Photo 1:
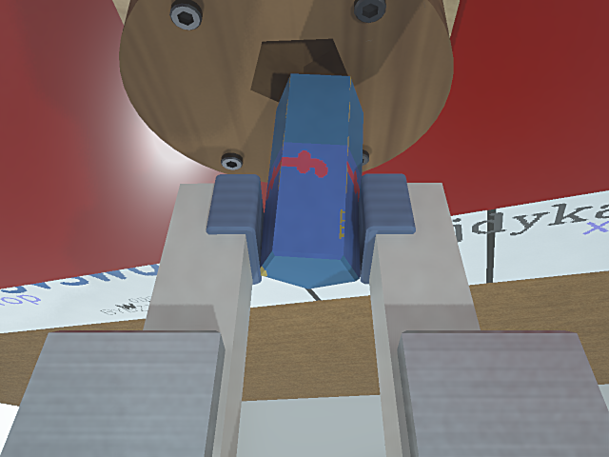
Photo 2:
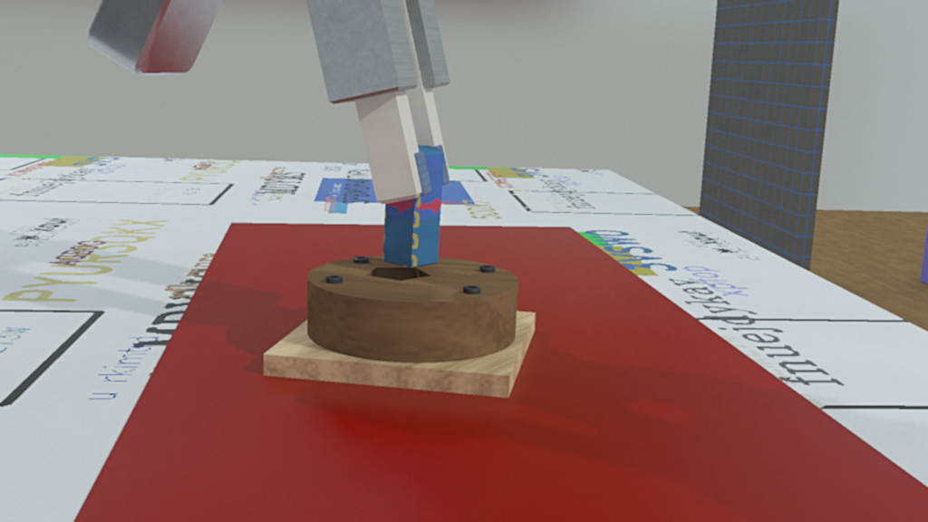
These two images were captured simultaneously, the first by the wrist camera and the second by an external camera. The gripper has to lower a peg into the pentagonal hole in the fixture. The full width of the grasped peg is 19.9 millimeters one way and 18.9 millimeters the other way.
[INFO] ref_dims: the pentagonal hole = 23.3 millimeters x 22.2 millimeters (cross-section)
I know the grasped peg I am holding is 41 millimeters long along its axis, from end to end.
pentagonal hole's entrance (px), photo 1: (300, 75)
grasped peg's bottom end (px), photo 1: (320, 99)
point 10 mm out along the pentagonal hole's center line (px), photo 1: (299, 111)
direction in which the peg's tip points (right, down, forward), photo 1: [0.07, -0.90, 0.42]
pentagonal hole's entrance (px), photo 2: (398, 273)
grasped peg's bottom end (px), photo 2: (409, 260)
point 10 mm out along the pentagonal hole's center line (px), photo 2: (398, 246)
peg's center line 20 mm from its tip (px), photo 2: (412, 206)
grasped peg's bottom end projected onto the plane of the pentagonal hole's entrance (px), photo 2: (409, 271)
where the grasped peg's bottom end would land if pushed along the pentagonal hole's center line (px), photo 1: (319, 85)

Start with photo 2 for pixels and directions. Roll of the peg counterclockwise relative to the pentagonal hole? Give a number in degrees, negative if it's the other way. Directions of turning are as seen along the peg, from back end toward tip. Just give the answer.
-2

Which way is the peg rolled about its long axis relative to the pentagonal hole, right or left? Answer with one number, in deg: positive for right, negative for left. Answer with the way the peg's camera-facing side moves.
-2

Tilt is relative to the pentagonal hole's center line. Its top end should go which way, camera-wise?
Away from the camera.

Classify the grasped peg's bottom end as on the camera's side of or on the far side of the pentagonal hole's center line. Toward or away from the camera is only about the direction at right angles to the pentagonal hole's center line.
far side

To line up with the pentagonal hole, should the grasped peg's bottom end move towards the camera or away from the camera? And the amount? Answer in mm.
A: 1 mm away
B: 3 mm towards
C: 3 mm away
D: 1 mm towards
B

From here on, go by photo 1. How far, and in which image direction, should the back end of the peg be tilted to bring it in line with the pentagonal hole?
4° to the right

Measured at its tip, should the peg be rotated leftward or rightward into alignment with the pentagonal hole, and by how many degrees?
Leftward, 4°
